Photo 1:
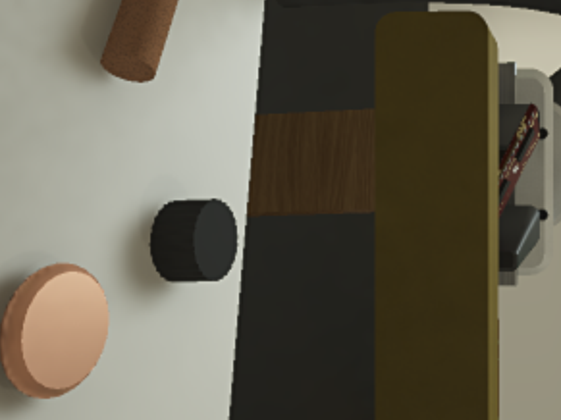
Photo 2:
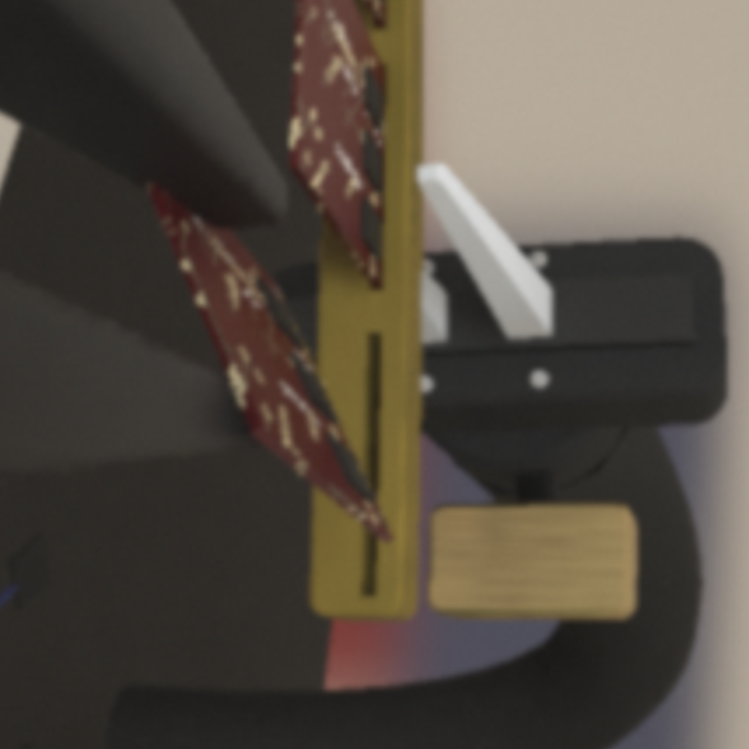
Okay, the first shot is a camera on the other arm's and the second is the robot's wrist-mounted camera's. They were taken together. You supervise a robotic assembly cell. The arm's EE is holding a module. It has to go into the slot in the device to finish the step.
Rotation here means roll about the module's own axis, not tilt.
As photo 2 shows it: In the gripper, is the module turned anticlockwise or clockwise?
anticlockwise

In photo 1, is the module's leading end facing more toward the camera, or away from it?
toward

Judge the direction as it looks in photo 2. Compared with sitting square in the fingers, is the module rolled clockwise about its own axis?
no
